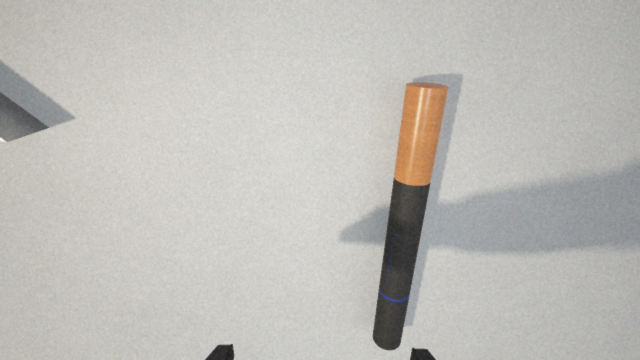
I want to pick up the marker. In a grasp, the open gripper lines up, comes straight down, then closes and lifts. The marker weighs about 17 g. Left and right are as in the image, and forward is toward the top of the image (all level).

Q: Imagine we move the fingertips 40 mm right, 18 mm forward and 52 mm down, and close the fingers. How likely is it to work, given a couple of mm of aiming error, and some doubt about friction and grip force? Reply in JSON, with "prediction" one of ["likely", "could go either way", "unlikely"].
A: {"prediction": "likely"}
